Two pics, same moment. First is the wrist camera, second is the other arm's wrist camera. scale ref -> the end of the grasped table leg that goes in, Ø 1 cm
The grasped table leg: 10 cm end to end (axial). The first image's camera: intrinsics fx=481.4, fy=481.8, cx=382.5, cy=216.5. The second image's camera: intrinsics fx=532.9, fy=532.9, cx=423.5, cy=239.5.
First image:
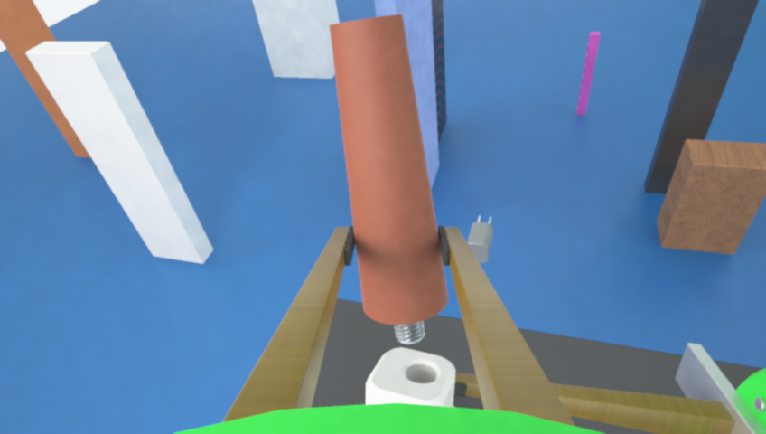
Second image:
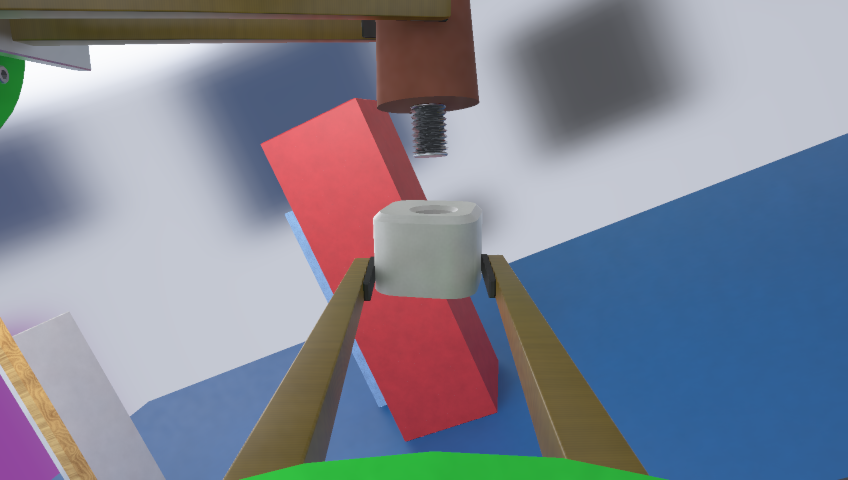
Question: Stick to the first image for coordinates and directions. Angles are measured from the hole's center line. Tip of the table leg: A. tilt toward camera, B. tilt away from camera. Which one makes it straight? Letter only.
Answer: A
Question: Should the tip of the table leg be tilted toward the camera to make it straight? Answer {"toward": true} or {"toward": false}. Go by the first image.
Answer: {"toward": true}
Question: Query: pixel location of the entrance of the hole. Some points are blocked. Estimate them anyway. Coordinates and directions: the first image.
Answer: (421, 370)
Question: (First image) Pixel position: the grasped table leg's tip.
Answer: (410, 335)
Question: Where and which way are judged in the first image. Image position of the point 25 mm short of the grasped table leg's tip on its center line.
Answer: (401, 270)
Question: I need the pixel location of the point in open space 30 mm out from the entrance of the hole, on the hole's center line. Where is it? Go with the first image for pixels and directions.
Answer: (425, 294)
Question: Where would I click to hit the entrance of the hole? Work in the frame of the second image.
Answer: (433, 209)
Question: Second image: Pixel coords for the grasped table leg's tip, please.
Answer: (430, 156)
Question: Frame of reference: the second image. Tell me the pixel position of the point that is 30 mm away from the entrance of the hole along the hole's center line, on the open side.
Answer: (432, 96)
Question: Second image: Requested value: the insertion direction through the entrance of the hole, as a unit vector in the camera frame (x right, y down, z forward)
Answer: [0.01, 0.97, 0.24]
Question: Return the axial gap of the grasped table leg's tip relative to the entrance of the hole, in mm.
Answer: 14.1
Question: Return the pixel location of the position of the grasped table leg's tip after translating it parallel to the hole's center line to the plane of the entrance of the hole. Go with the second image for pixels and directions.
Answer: (431, 206)
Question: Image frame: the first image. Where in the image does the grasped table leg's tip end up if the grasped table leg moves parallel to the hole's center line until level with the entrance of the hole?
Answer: (409, 370)
